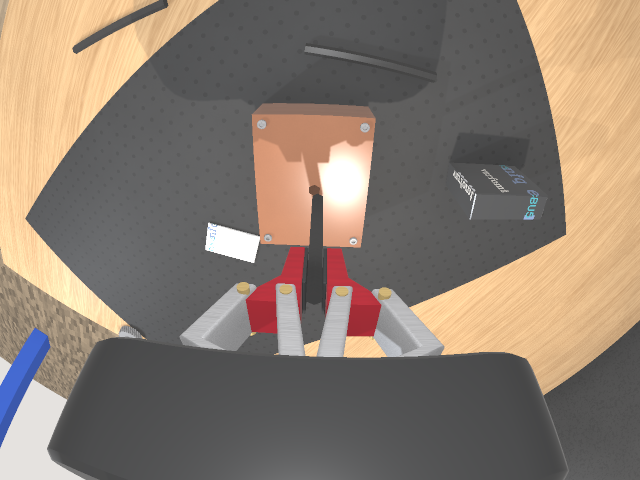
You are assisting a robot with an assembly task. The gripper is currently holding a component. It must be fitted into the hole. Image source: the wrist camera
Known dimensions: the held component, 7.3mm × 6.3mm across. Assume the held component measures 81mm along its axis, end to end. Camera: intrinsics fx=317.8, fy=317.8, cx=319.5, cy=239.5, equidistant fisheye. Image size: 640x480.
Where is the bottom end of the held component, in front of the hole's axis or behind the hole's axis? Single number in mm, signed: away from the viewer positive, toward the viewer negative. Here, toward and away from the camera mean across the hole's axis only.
4
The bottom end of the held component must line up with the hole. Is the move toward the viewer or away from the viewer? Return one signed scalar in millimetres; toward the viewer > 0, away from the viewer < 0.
4
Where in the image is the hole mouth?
(314, 190)
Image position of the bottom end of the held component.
(317, 198)
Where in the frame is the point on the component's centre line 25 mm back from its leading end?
(316, 221)
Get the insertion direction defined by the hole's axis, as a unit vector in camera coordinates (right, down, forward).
[0.02, -0.58, 0.82]
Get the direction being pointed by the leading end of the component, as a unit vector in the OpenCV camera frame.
[0.01, -0.58, 0.82]
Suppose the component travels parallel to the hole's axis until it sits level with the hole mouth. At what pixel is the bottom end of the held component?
(317, 197)
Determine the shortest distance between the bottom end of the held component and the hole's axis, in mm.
5
